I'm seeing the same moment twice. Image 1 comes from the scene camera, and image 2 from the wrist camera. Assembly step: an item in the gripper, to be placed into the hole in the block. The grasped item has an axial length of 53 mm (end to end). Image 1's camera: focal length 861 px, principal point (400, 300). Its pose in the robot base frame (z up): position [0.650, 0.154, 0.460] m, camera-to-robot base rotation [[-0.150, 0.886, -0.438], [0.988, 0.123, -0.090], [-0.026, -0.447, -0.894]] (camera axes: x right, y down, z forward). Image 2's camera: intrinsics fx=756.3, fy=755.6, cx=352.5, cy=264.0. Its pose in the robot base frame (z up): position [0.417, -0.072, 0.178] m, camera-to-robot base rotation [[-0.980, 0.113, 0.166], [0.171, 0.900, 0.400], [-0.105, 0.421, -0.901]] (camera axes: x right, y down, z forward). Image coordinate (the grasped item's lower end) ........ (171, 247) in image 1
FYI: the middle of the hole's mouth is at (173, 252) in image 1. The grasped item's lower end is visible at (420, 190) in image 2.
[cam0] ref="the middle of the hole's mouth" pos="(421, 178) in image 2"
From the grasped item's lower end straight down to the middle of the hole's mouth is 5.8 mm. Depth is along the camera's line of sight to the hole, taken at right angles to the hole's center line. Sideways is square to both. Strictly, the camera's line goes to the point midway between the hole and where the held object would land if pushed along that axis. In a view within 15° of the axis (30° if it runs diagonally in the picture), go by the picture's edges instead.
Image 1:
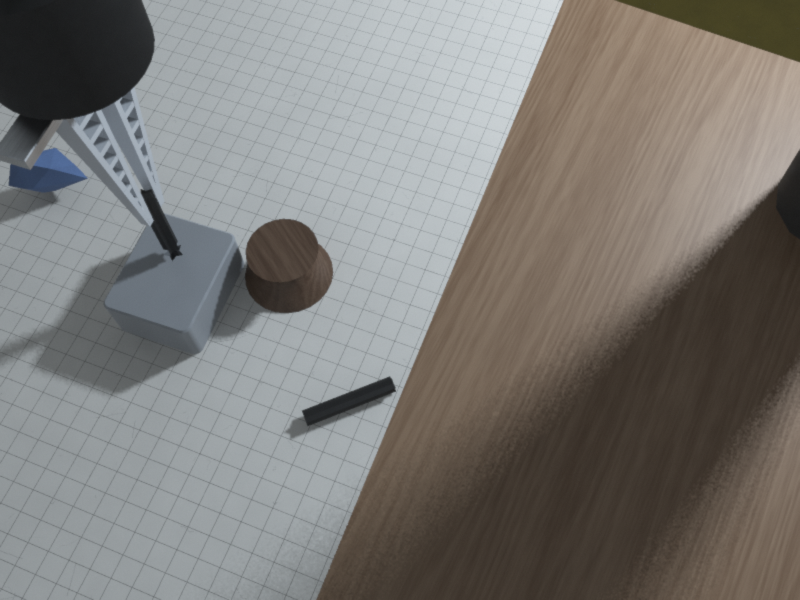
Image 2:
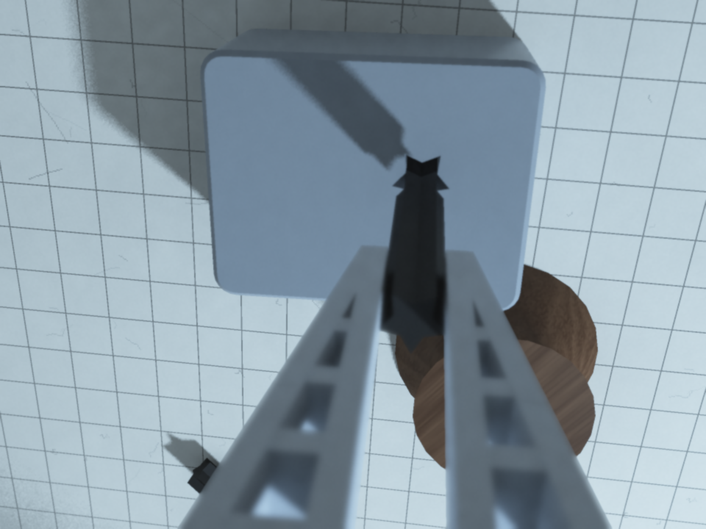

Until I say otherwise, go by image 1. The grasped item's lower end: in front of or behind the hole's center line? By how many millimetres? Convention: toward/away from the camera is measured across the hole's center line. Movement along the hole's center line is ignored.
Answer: in front, 0.3 mm

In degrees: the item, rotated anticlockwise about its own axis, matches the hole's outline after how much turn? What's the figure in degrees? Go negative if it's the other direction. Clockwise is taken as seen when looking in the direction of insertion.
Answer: 0

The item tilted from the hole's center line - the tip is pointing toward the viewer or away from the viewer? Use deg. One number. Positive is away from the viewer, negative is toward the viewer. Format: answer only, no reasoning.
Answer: 0
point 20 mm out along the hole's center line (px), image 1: (164, 234)
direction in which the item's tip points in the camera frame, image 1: [0.02, 0.45, 0.89]
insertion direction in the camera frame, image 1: [0.03, 0.45, 0.89]
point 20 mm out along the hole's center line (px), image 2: (418, 213)
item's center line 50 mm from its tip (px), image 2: (413, 310)
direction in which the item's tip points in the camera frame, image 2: [0.10, -0.42, 0.90]
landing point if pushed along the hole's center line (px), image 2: (421, 180)
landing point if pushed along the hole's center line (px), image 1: (174, 252)
